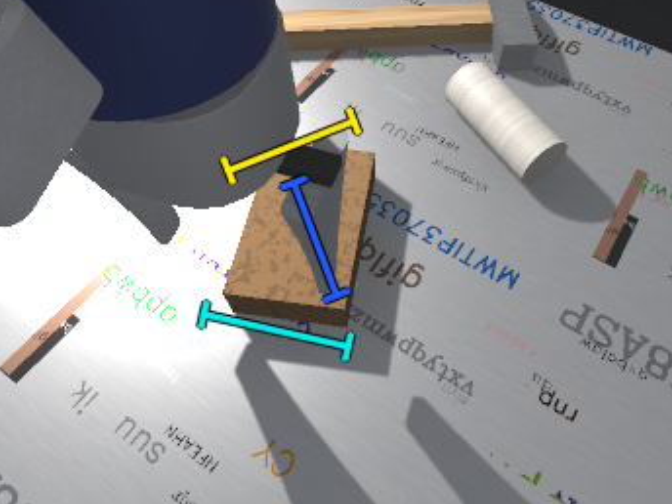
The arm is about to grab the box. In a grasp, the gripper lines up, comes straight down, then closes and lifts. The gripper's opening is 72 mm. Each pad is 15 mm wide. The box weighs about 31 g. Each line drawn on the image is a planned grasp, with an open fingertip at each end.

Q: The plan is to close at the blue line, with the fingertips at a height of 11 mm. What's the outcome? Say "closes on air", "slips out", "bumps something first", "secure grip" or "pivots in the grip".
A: bumps something first
